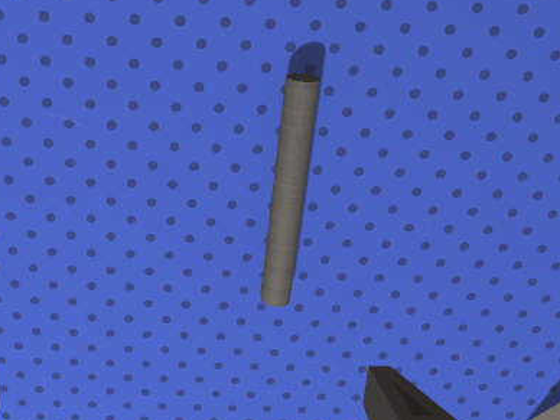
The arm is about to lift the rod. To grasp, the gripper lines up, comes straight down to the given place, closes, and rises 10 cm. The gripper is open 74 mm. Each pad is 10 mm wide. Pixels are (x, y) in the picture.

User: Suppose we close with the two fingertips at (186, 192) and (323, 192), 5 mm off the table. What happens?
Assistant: It's held firmly, and lifts cleanly.
